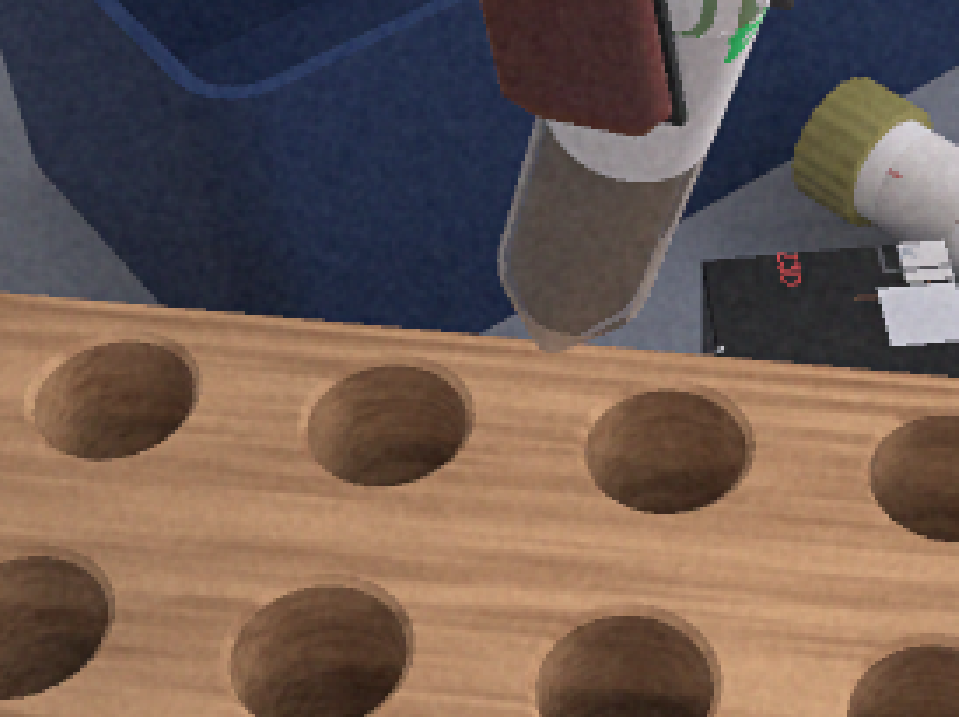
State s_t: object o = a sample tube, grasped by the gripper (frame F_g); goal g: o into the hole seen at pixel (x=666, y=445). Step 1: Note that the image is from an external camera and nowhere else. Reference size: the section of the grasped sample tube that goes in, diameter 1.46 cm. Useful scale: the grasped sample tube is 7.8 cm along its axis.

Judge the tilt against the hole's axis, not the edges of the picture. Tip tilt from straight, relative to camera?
14° away from the camera.

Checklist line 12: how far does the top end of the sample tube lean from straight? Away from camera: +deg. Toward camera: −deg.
-14°

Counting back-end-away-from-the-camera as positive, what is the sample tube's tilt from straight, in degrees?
-14 degrees

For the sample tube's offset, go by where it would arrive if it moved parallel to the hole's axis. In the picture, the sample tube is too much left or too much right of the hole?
Too much left

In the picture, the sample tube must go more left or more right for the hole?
More right

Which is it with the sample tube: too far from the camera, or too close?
Too close to the camera, 9.1 mm.

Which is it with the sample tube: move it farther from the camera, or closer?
Move it farther from the camera, 9.1 mm.

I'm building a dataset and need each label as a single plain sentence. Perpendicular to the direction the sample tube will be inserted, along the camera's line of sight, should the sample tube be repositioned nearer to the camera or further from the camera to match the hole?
It should be repositioned further from the camera.

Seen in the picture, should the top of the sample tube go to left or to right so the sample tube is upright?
left

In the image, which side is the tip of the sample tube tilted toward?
Left

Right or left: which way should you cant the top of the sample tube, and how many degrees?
Left, 12 degrees
